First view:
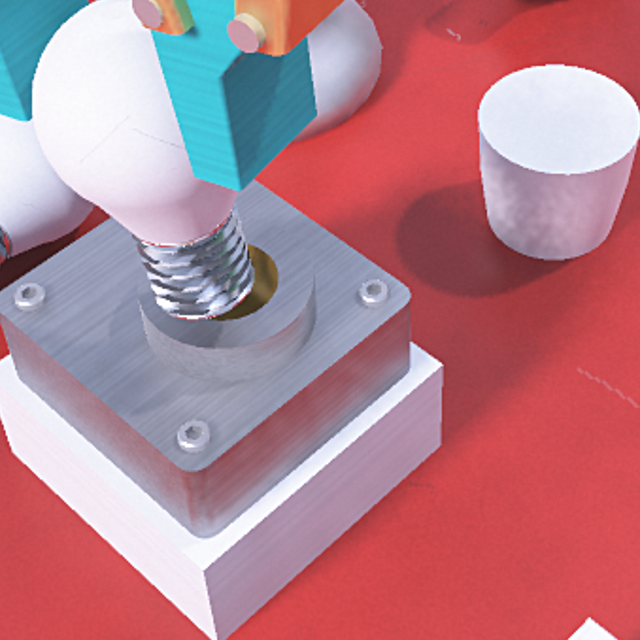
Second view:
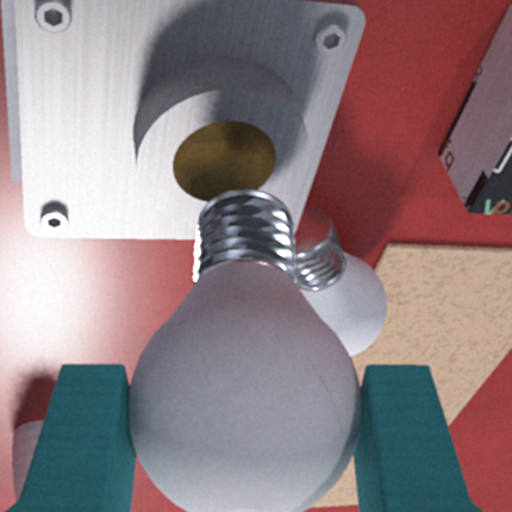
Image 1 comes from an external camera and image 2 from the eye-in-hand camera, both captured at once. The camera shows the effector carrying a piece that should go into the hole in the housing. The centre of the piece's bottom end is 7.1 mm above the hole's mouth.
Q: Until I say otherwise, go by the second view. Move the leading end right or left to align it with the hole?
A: Left

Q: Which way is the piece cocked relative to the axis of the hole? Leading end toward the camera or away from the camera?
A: Away

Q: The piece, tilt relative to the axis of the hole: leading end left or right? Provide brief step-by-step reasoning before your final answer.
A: Leading end at (245, 222)
50 mm back along its center line: (244, 491)
If it were straight, that would be at (308, 487)
The difference has a component of 62.6 px left
At about 7.6 px/mm, that's 62.6 / 7.6 = 8.2 mm
Its tail end leans asin(8.2 / 50) = 9° that way, so its leading end points right
Answer: Right

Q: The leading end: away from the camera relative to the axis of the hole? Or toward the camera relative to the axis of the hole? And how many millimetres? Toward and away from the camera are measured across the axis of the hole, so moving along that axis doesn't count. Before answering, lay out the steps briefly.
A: The second view: leading end at (245, 222), hole at (224, 164)
The first view: leading end at (206, 286), hole at (226, 280)
Let g be the gap along the axis, d the offset away from the second view's camera, and s the offset to the right in the second view
s ≈ 1.2 mm
In the second view it looks 10.5 mm out along the axis: 0.65 g + 0.76 d - 0.01 s = 10.5
In the first view it looks -0.6 mm out along the axis: 0.67 g - 0.62 d - 0.41 s = -0.6
Solving: g = 7.1 mm, d = 7.8 mm
Answer: Away, 7.8 mm
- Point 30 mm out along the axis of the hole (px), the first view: (208, 152)
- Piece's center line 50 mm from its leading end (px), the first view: (123, 30)
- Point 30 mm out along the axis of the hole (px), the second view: (255, 297)
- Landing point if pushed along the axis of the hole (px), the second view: (238, 194)
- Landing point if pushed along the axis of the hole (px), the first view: (210, 314)

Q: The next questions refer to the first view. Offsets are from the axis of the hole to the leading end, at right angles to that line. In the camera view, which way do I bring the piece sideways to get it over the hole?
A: To the right

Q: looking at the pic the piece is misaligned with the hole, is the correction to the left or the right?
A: to the right
